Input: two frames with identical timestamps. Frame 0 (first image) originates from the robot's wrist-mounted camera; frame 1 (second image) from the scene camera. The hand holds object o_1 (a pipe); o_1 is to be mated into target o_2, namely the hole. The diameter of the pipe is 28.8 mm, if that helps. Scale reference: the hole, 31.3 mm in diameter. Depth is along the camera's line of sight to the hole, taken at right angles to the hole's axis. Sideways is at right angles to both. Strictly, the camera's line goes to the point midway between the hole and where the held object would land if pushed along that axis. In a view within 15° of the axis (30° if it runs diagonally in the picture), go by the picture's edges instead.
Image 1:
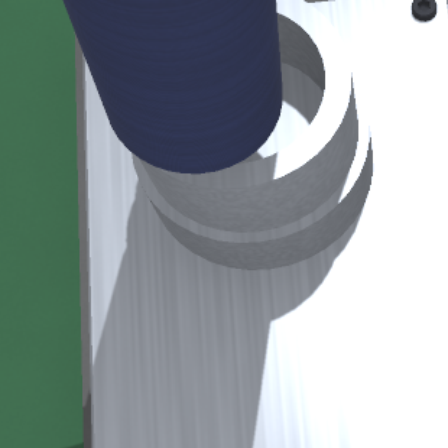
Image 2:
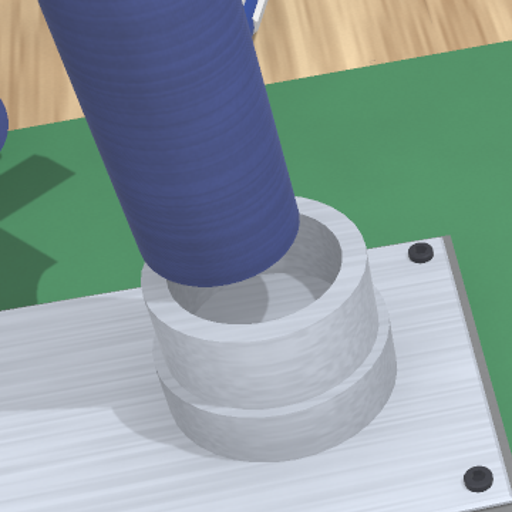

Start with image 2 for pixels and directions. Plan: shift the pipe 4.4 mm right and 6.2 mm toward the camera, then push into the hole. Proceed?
No. Swing the pipe's top 2 deg right and 5 deg away from the camera, pivoting on its bottom. Then make that move, and slide it straight in.
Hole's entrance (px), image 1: (233, 82)
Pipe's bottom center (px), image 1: (194, 94)
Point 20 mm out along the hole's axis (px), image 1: (209, 9)
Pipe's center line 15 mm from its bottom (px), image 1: (183, 42)
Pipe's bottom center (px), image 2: (219, 227)
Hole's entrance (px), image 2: (255, 264)
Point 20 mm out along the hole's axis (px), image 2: (232, 178)
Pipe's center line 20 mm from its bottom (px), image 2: (192, 146)
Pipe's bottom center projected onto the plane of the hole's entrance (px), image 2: (225, 248)
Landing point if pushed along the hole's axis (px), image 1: (201, 111)
